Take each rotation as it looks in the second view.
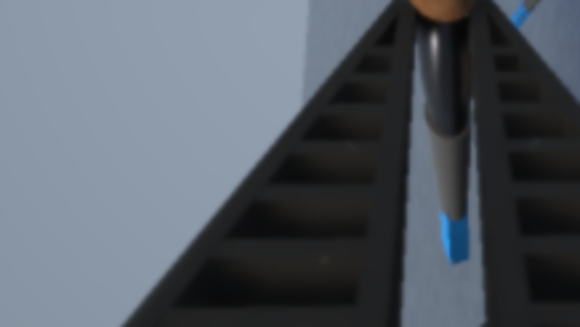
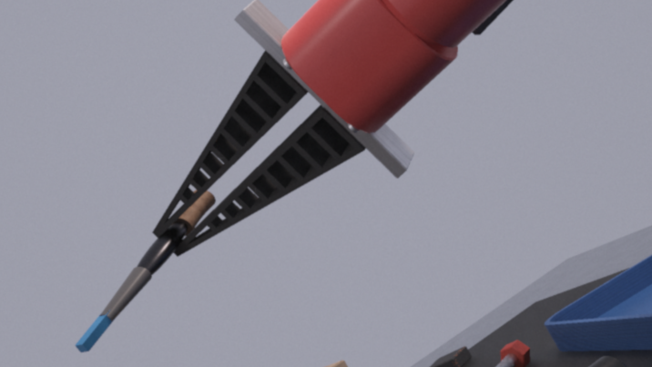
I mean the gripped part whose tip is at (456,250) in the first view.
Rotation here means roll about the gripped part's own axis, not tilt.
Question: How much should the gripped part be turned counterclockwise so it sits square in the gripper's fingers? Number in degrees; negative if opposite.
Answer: 17
